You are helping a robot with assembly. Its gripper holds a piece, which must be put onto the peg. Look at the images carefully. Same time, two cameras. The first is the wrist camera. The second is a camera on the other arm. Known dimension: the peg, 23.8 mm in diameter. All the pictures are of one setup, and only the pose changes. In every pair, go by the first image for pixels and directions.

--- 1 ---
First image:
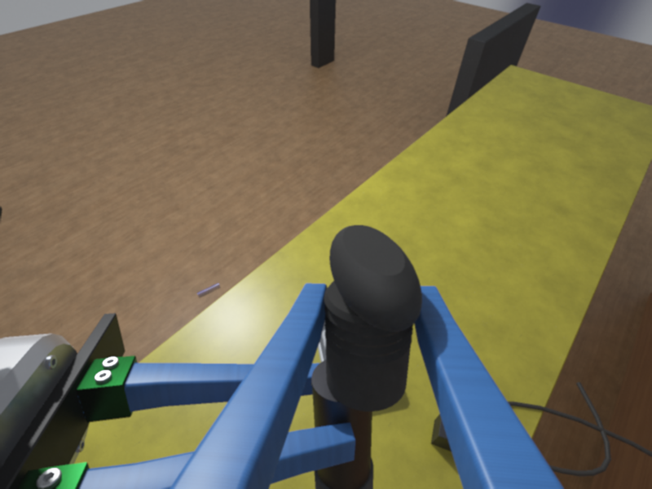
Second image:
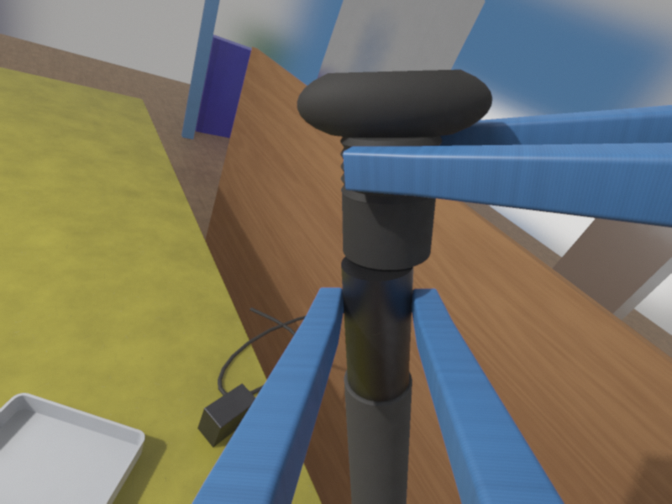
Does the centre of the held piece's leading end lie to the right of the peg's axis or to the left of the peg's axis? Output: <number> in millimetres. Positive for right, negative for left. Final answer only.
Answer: 9.0

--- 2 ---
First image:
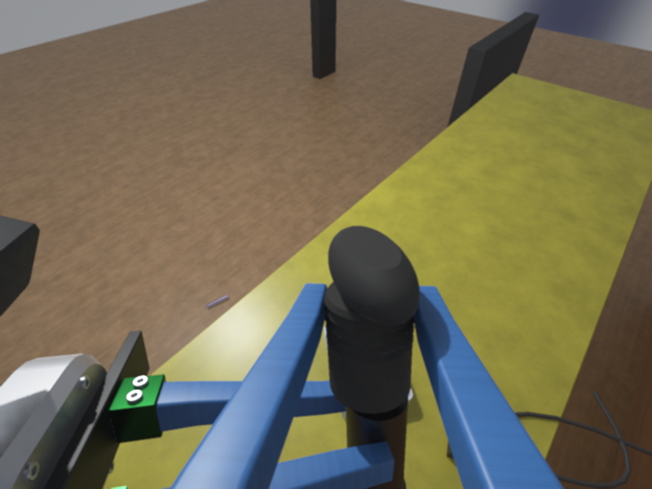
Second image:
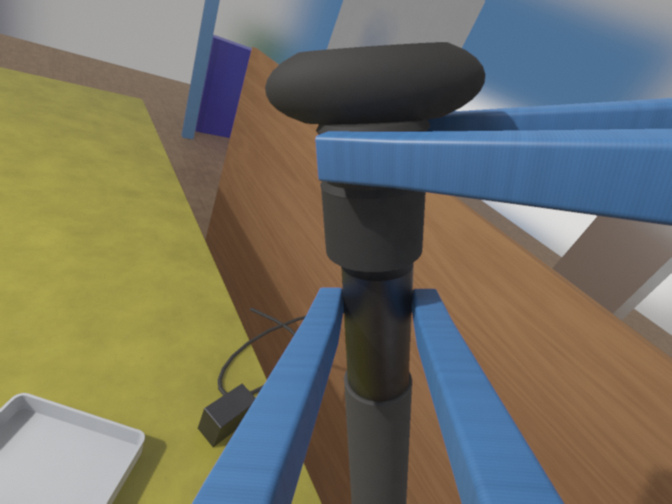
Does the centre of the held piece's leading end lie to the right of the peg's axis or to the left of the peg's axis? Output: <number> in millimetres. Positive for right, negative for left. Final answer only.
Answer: -2.6

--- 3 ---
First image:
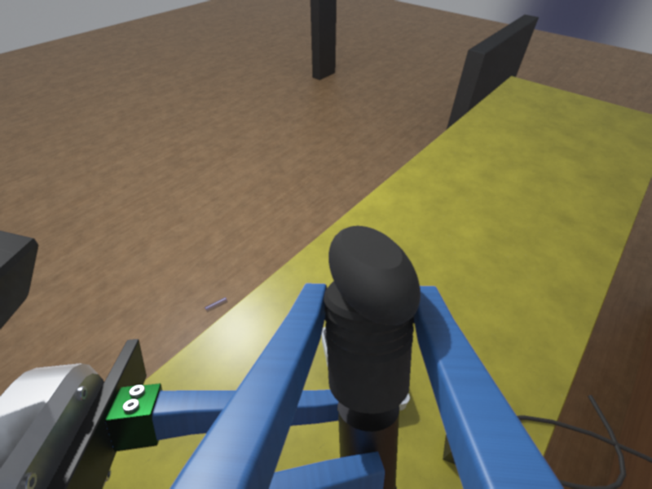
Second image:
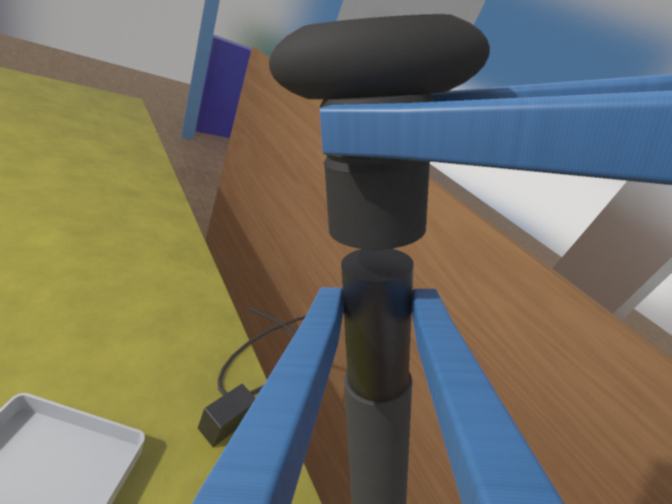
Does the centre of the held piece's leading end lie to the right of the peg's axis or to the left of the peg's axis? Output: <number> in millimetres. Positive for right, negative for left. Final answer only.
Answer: 0.0

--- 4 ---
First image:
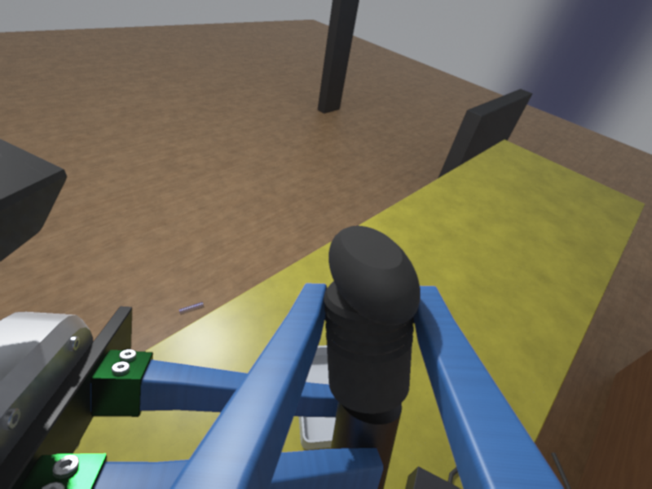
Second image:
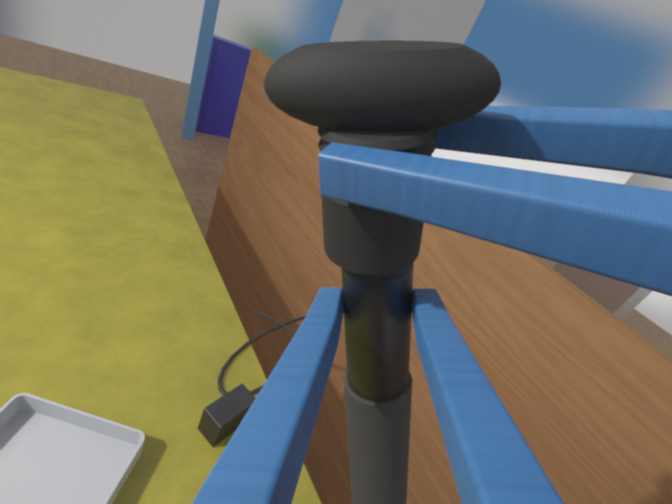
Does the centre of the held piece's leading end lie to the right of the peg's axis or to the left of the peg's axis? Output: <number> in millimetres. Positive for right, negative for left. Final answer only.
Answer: -2.0
